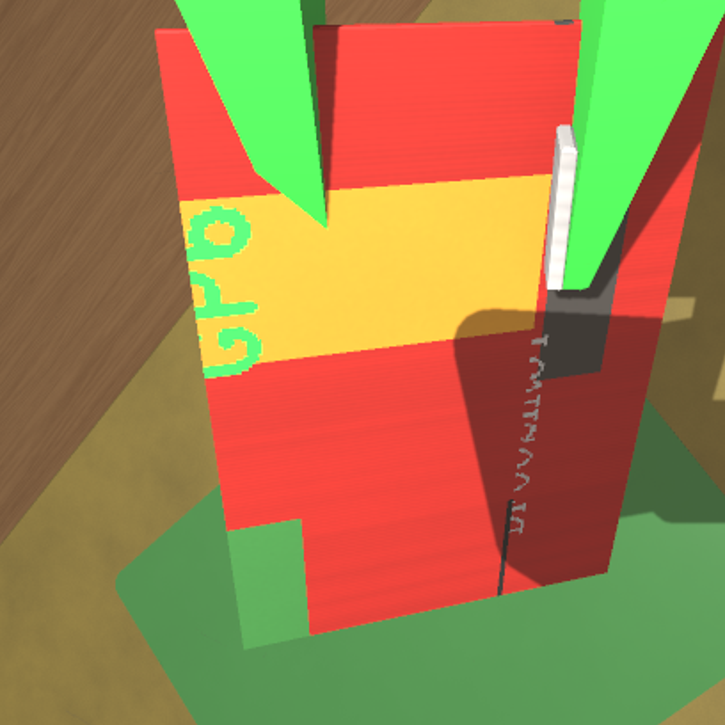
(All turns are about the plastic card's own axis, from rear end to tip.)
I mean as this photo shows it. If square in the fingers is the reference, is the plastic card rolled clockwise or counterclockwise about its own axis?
Counterclockwise
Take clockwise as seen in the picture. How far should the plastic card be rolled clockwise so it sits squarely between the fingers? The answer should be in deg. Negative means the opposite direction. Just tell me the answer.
15
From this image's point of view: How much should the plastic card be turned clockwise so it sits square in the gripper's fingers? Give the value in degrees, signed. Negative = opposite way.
15
